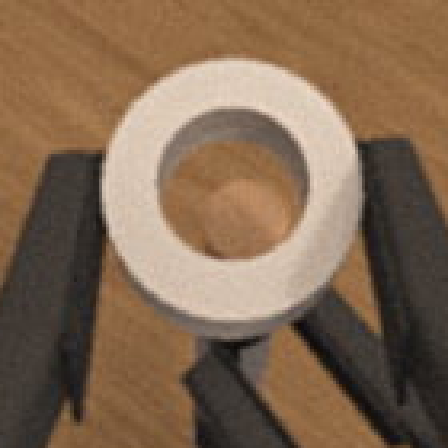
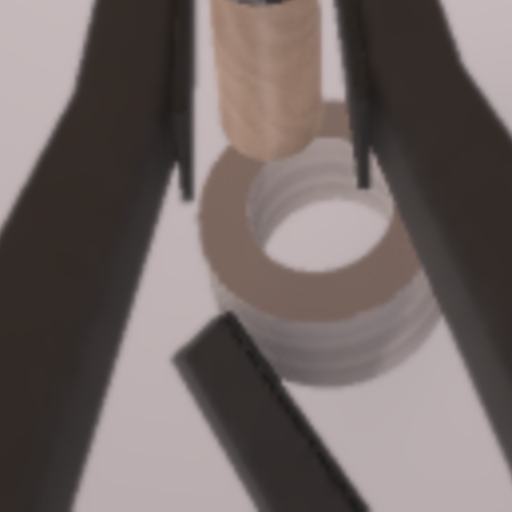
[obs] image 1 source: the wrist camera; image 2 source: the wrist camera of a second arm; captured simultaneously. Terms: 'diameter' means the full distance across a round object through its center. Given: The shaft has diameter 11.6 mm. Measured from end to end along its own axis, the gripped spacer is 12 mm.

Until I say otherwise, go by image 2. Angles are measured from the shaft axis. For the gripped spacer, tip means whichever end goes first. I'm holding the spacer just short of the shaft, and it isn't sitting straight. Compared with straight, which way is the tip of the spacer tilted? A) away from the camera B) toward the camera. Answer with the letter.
A

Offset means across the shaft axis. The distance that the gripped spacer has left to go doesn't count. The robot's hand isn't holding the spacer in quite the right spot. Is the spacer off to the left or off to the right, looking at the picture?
It's off to the right.

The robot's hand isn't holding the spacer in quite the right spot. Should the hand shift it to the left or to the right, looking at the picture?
It should shift it to the left.

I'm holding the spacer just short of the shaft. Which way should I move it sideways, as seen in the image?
Left.

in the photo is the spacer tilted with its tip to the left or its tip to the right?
left

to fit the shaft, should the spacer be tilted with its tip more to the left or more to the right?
right

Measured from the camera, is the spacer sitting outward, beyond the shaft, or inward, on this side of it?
Inward

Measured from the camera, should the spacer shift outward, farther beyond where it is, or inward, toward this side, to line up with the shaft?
Outward
